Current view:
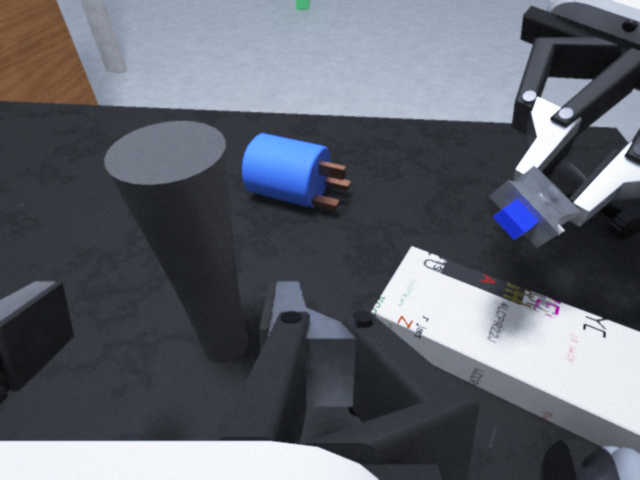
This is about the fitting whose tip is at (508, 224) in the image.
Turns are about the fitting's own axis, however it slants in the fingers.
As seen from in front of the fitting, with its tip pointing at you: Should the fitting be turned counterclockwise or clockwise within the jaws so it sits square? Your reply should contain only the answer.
counterclockwise

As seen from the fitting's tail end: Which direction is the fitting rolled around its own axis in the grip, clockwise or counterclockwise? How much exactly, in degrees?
counterclockwise, 16 degrees

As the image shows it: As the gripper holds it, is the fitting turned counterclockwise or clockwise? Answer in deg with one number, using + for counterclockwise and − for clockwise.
-16
